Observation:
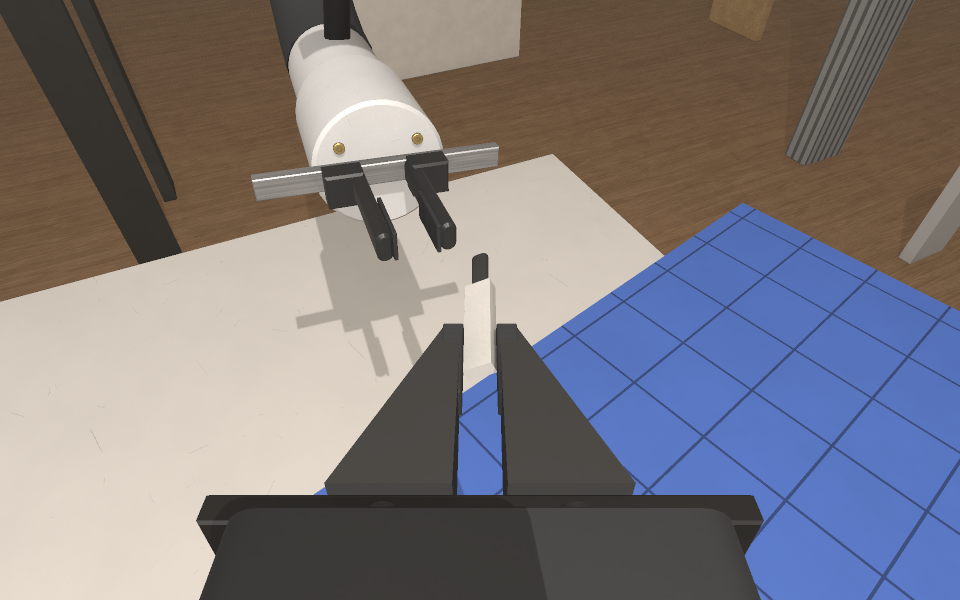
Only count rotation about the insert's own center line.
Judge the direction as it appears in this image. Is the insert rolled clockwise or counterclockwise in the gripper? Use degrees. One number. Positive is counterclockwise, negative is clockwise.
25
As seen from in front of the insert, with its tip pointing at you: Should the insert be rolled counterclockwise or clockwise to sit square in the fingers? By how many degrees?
Counterclockwise, 25°
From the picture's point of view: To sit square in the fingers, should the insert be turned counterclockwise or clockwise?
Clockwise
